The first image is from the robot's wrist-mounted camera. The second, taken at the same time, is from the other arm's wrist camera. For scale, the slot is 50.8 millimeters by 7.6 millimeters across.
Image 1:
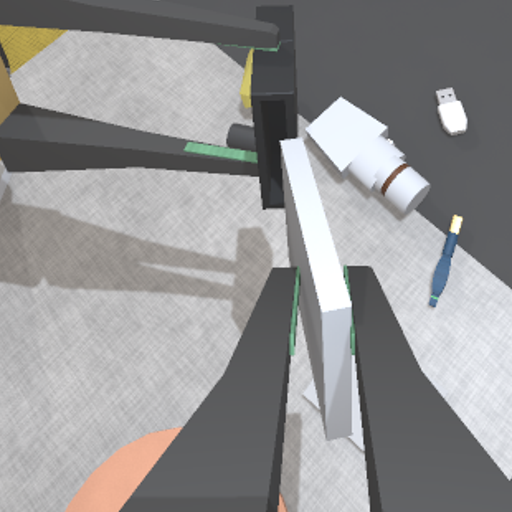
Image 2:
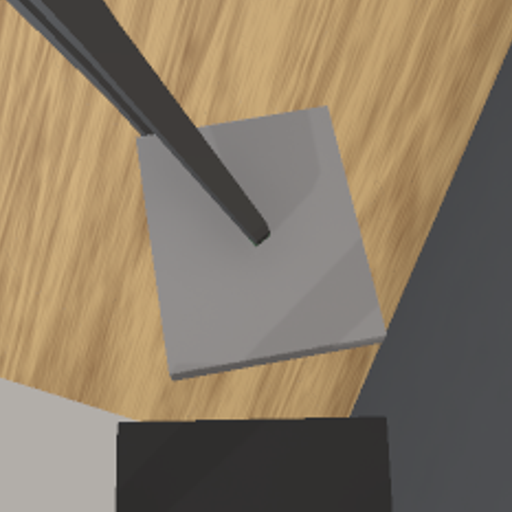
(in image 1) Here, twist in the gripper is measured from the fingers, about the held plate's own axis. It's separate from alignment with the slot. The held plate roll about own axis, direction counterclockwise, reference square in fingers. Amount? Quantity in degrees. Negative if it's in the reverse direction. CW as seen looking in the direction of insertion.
1
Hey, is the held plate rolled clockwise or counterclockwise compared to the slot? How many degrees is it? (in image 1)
0°
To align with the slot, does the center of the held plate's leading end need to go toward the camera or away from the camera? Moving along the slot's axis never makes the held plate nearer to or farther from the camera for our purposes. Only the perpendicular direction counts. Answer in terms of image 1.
Toward
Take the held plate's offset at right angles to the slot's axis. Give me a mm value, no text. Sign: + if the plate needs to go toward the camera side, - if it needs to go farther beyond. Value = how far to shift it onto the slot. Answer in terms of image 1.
6
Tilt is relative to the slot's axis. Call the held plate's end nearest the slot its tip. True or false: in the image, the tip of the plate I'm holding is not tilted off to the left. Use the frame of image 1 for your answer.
False
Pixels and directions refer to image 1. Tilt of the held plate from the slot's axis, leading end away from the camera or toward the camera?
Away
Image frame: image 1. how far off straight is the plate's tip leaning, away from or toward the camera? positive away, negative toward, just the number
+10°
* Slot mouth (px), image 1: (276, 156)
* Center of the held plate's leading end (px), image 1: (294, 200)
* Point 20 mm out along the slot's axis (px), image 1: (275, 205)
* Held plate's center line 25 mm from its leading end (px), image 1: (309, 259)
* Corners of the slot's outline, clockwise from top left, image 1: (260, 101), (285, 100), (291, 203), (270, 204)
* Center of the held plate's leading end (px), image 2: (278, 358)
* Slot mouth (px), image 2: (251, 419)
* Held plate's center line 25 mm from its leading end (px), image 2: (258, 258)
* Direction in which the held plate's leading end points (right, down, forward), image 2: [0.18, 0.89, -0.41]
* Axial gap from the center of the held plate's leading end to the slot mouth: 14 mm
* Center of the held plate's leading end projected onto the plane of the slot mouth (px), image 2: (280, 419)
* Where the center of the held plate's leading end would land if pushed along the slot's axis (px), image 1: (294, 168)
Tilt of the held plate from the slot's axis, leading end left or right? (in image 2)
Right
